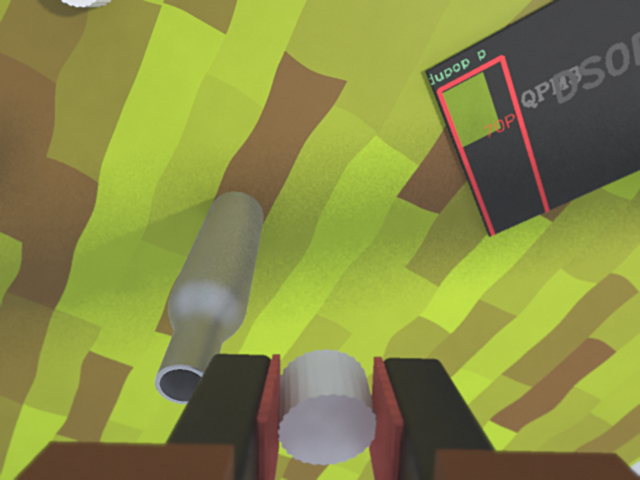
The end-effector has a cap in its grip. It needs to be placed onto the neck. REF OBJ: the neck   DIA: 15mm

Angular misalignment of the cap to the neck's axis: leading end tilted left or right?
left
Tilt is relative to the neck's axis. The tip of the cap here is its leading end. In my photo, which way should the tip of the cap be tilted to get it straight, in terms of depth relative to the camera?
Toward the camera
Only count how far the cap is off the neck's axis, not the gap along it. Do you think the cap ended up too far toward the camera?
Yes
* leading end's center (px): (322, 384)
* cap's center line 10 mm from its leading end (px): (326, 418)
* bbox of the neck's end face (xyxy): [154, 365, 211, 404]
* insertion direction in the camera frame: [-0.03, -0.48, 0.88]
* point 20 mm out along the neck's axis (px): (161, 454)
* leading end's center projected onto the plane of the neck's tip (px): (320, 350)
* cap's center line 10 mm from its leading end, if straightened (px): (324, 420)
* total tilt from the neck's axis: 4°
